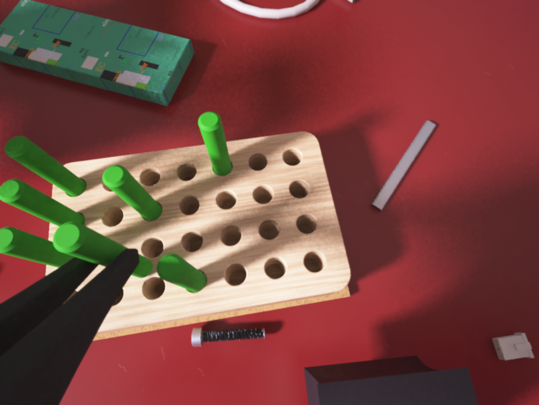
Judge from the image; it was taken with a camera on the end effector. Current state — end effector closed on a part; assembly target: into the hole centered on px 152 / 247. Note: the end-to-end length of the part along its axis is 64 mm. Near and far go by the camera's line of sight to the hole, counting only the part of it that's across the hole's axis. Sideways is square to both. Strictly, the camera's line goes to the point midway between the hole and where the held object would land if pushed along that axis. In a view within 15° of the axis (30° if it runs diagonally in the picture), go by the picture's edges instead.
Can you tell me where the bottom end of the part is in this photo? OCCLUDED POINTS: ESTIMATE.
[143, 268]
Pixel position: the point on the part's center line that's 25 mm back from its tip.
[121, 258]
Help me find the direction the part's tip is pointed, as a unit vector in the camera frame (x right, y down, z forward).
[-0.01, 0.35, 0.94]
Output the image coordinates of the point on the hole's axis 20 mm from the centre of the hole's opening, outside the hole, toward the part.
[137, 237]
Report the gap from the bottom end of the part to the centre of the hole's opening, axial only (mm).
0
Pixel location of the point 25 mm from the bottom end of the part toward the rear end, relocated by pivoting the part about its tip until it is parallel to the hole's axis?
[121, 258]
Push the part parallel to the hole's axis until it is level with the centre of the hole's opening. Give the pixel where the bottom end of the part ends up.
[143, 268]
